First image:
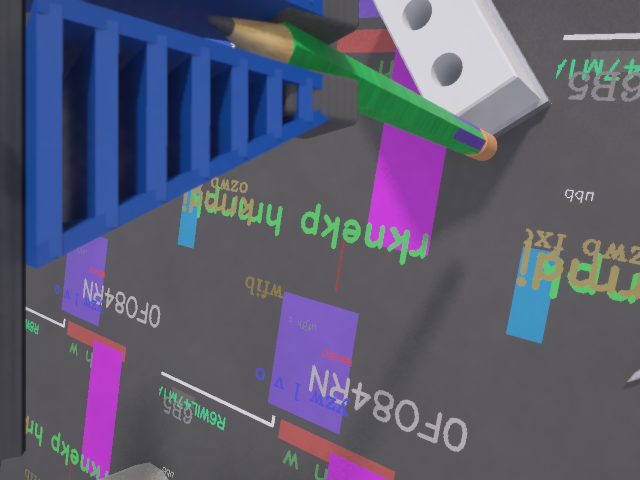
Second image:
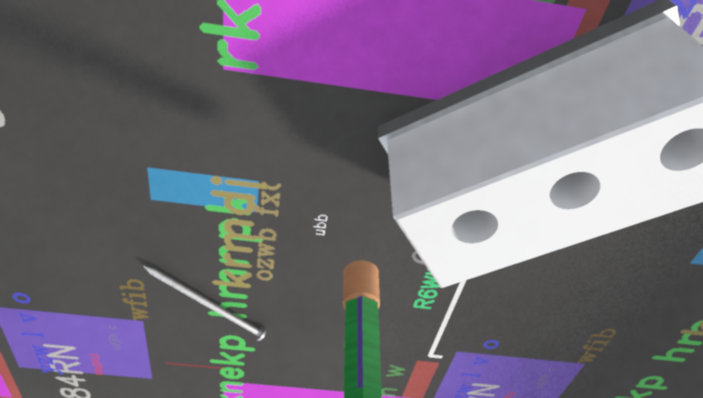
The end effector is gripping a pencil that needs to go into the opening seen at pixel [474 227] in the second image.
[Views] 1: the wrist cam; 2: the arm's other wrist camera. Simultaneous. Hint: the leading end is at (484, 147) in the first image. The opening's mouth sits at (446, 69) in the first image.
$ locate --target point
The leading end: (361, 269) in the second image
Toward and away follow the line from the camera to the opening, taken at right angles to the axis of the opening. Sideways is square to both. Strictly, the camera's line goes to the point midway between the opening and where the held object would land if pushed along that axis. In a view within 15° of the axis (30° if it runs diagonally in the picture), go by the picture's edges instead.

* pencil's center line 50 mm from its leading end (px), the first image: (425, 119)
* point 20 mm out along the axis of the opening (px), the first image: (423, 53)
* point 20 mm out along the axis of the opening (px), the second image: (489, 288)
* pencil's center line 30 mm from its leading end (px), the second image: (362, 368)
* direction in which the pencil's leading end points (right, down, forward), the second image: [0.01, -0.65, 0.76]
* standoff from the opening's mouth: 1.3 mm
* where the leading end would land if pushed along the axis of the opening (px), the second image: (360, 266)
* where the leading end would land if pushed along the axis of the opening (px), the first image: (485, 147)
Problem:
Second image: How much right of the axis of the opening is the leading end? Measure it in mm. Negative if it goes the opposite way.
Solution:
-30.7
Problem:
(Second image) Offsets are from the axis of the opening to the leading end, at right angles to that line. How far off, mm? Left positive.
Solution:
30.7 mm
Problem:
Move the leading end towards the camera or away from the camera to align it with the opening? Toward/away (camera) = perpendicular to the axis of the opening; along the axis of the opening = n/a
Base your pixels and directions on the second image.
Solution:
towards
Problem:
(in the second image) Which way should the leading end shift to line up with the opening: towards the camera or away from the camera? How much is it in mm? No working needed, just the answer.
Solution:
towards, 10.0 mm
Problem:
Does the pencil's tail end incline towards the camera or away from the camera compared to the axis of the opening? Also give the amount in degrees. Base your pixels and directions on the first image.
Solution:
0 deg
